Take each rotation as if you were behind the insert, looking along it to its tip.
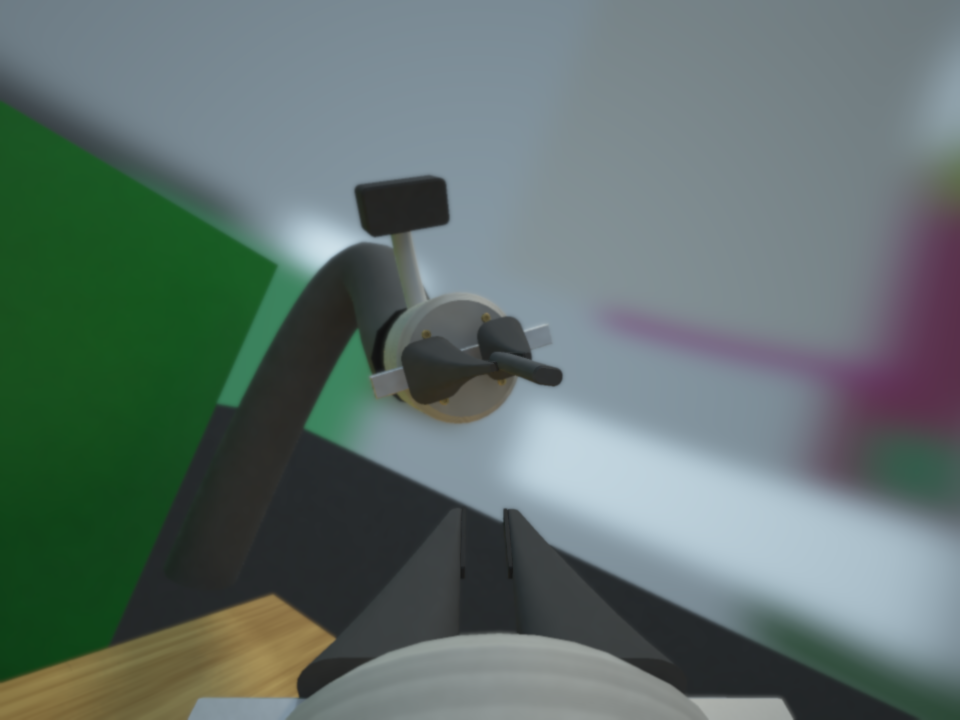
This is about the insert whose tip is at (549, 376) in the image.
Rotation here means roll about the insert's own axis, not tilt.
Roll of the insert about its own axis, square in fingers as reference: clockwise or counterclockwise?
Counterclockwise
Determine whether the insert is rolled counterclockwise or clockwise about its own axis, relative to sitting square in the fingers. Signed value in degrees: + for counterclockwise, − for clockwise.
24
